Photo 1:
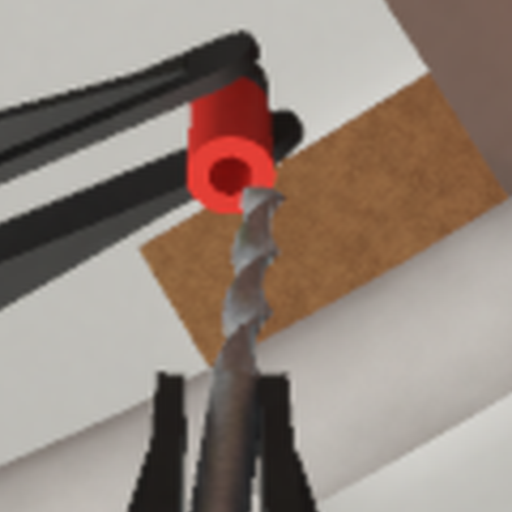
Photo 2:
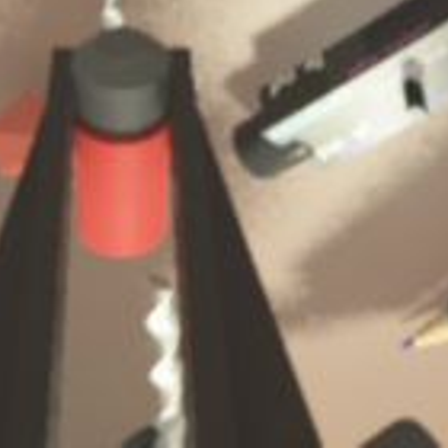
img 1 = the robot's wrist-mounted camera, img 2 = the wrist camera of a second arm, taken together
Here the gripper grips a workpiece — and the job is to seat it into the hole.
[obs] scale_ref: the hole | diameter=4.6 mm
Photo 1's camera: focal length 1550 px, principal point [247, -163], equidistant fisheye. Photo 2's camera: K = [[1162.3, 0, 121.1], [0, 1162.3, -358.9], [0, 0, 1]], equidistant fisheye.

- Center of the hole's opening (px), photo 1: [230, 176]
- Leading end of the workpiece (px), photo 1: [264, 195]
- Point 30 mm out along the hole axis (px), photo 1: [232, 340]
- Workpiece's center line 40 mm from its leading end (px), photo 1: [227, 459]
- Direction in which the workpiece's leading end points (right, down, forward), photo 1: [0.07, -0.24, 0.97]
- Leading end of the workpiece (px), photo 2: [159, 282]
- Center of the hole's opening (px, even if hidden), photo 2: [121, 224]
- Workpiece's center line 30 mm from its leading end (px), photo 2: [169, 435]
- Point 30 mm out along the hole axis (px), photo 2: [121, 390]
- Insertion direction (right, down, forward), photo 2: [0.00, -0.95, -0.30]
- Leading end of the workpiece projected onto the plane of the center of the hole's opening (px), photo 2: [162, 187]
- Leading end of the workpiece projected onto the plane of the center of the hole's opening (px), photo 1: [260, 120]

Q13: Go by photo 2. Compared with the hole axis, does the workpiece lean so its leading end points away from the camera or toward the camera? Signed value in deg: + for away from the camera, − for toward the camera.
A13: 4

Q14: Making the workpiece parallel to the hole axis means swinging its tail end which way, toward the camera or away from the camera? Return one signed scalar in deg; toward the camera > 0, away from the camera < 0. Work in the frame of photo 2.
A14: -4

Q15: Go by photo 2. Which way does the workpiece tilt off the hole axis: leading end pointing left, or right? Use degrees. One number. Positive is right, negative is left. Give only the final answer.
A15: -4

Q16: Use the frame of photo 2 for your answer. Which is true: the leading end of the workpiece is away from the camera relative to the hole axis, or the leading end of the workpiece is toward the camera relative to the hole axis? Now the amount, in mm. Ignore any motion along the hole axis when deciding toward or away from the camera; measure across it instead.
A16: Away, 5.7 mm

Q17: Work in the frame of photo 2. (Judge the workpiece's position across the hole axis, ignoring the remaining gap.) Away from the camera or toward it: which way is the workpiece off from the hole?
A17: away

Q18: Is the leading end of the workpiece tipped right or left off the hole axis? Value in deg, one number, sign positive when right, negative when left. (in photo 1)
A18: 5

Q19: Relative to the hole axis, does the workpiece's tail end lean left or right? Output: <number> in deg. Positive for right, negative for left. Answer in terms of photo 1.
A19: -5
